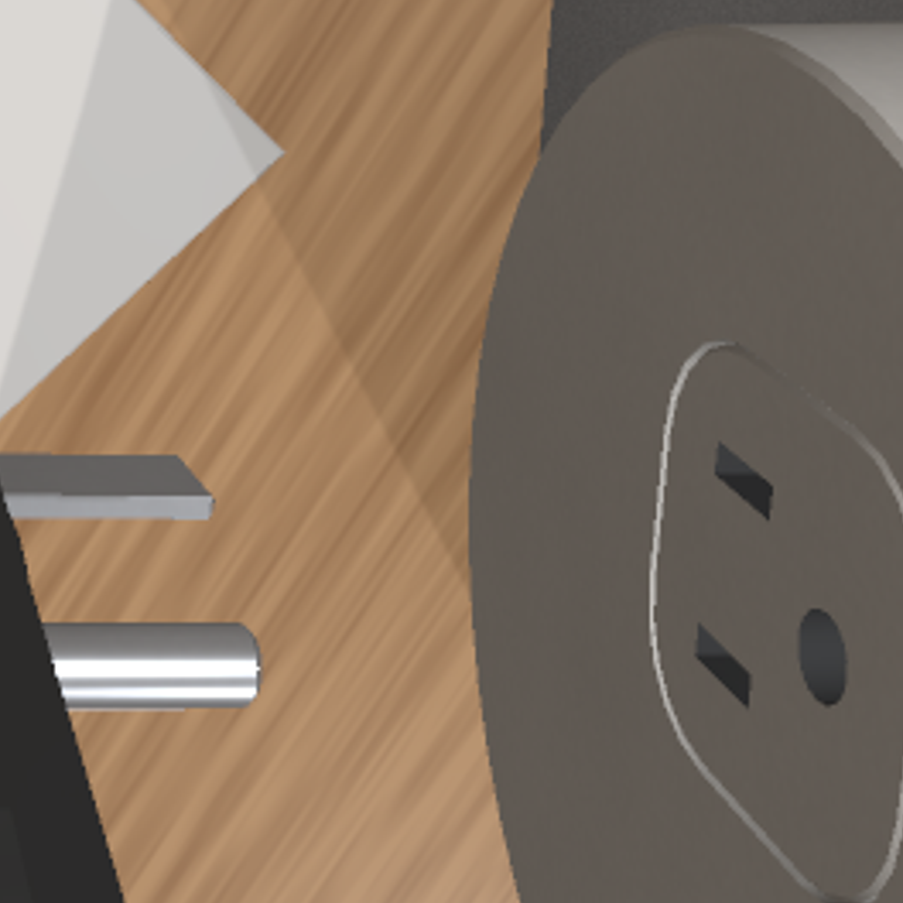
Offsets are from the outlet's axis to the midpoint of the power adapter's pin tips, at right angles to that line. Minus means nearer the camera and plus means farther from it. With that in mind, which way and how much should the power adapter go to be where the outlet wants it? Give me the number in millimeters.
-0.9 mm
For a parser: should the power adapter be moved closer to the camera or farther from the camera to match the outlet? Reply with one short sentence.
It should be moved closer to the camera.
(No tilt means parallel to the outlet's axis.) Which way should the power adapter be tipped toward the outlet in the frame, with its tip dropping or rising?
rising
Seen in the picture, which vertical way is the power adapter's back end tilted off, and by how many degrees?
Up, 2°
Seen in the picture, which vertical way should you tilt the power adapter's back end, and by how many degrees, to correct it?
Down, 2°
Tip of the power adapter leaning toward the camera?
No
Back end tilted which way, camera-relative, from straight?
Toward the camera.
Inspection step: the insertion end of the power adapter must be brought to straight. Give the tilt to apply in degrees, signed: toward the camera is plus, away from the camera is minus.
6°
